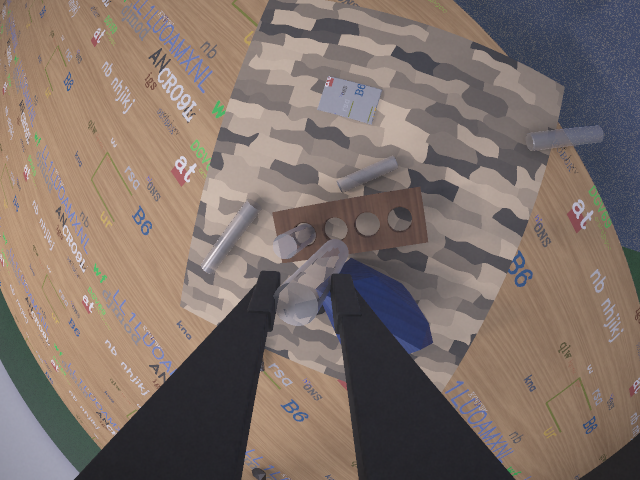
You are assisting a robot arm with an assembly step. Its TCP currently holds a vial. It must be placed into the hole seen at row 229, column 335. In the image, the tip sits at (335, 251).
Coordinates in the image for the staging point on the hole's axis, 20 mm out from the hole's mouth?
(330, 234)

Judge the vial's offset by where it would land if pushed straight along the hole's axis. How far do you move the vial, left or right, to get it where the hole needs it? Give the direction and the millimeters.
7.7 mm left

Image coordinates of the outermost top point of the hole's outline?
(335, 217)

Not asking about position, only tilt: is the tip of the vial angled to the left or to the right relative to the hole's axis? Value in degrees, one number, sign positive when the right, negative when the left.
0

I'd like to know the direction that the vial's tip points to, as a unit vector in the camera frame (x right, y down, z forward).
[0.21, -0.17, 0.96]

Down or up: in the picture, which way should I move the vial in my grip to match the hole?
up

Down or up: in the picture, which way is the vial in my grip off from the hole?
down

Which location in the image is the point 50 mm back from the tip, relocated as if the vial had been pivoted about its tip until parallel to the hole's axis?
(315, 277)

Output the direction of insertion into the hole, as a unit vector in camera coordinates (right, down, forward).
[0.21, -0.17, 0.96]

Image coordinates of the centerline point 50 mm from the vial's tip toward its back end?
(315, 277)

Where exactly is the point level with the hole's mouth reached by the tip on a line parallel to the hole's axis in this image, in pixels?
(345, 238)
